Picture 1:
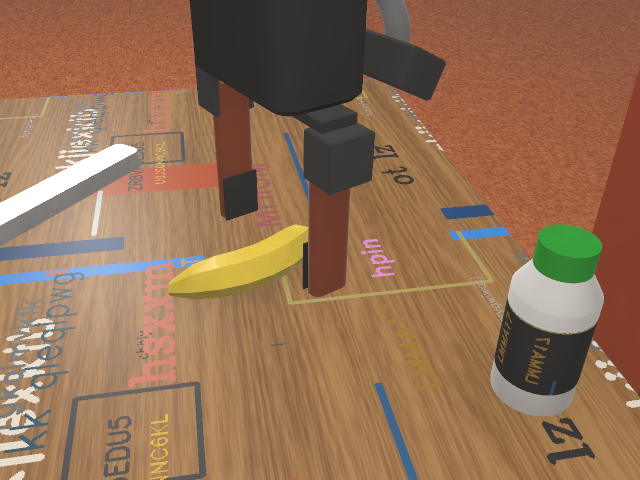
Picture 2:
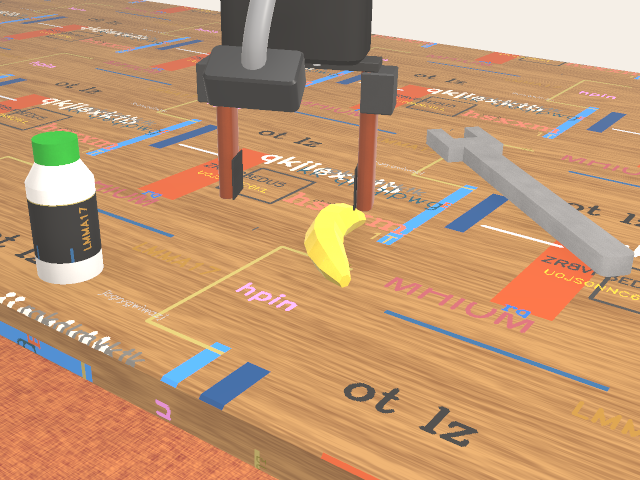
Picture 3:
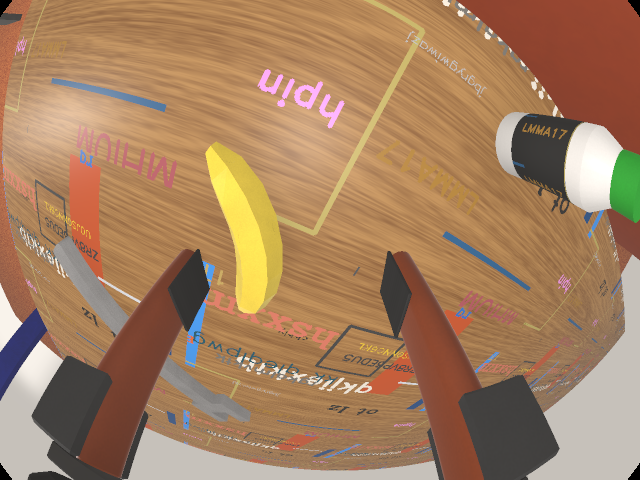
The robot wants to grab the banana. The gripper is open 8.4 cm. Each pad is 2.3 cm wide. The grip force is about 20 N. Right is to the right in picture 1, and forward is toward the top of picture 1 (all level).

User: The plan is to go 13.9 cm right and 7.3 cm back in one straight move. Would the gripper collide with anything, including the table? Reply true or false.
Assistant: true
